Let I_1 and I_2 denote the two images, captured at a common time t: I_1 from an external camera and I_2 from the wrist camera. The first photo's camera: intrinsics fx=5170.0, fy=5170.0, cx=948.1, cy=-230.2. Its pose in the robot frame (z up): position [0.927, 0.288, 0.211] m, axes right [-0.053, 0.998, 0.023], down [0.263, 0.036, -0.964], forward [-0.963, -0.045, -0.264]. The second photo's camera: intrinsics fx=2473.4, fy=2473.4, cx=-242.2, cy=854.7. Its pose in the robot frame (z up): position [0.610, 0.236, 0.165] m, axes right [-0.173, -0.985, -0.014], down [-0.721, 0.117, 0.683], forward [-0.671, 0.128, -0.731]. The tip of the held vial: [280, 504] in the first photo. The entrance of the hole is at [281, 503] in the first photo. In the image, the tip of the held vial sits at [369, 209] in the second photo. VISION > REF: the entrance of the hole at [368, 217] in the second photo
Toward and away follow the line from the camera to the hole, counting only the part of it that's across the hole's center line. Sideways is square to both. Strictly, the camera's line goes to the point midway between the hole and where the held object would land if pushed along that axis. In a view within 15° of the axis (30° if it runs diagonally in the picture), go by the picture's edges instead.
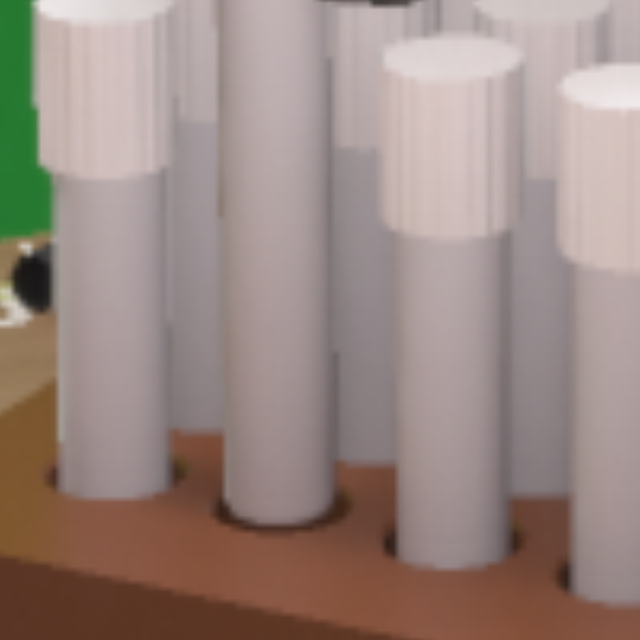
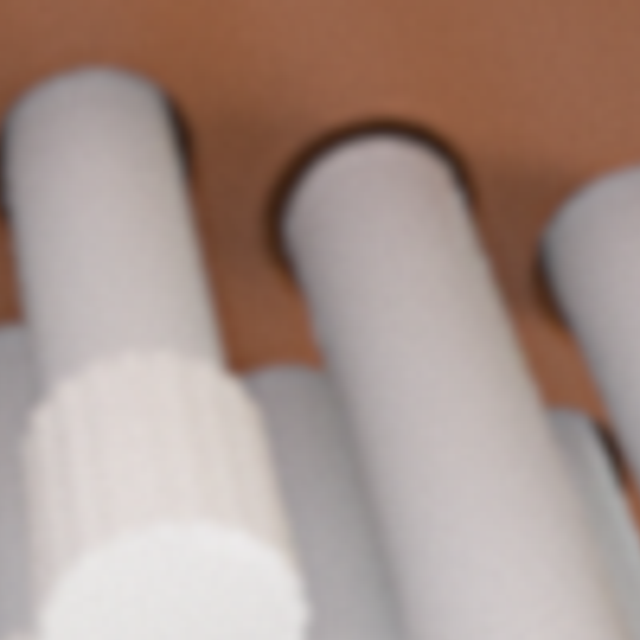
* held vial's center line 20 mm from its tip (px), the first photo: [276, 274]
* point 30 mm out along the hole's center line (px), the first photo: [277, 157]
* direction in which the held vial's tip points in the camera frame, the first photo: [-0.02, 0.96, 0.26]
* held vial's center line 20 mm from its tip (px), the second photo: [437, 409]
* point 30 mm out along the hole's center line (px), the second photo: [475, 536]
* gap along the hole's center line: 0.2 mm
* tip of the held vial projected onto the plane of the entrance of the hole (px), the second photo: [368, 208]
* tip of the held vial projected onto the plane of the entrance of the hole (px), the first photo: [280, 506]

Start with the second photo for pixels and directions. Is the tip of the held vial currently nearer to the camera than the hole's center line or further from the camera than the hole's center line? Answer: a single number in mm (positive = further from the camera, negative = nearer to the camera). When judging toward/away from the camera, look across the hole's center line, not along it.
-0.5
